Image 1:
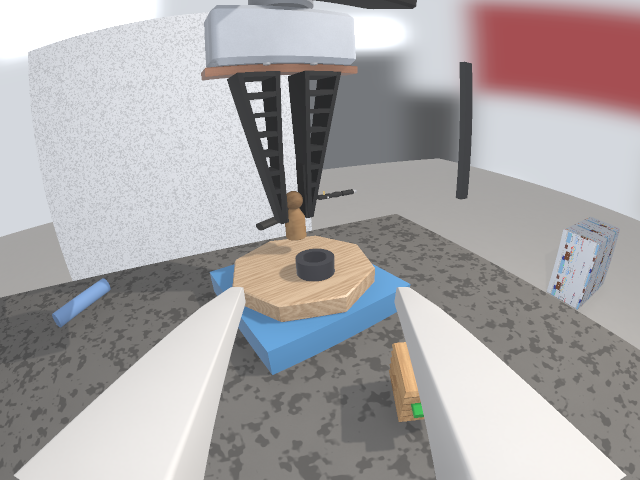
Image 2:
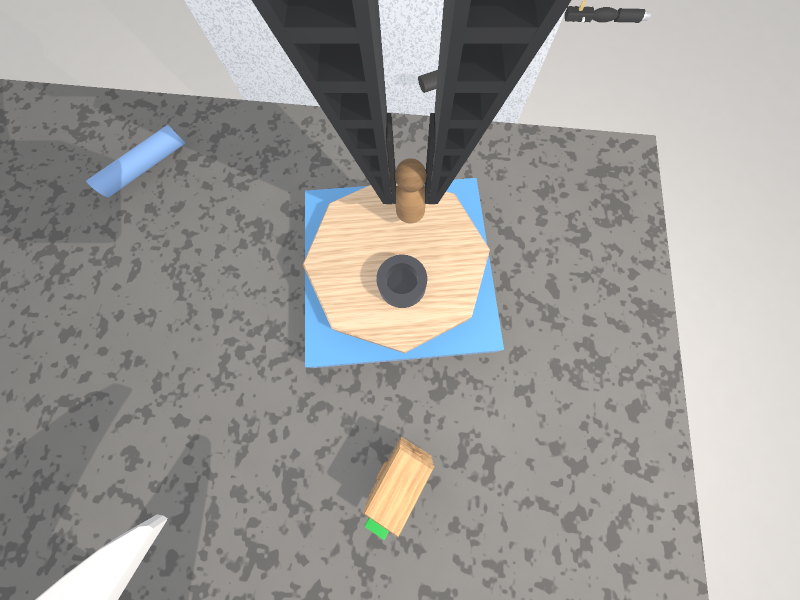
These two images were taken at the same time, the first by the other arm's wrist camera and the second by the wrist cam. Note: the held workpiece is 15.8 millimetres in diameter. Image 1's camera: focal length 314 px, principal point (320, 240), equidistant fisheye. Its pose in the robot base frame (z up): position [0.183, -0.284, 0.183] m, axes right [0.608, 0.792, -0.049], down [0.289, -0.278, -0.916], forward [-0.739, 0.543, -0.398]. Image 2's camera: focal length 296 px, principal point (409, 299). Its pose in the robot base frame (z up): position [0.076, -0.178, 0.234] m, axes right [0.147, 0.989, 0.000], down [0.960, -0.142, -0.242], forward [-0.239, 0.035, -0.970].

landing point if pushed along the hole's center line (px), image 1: (296, 236)
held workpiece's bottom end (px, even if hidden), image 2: (410, 210)
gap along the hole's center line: 0 mm
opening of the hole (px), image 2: (401, 278)
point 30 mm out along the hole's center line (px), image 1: (312, 214)
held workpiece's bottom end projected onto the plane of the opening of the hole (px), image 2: (410, 210)
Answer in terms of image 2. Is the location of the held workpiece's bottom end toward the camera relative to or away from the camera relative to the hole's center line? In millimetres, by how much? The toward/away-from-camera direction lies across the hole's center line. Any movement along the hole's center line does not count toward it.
away, 39 mm
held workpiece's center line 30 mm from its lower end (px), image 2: (410, 175)
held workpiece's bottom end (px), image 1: (296, 236)
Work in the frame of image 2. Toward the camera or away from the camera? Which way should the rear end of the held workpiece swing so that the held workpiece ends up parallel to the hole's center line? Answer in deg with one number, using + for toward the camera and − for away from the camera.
0
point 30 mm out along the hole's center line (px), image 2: (400, 255)
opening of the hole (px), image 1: (314, 256)
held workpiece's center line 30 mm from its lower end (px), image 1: (293, 199)
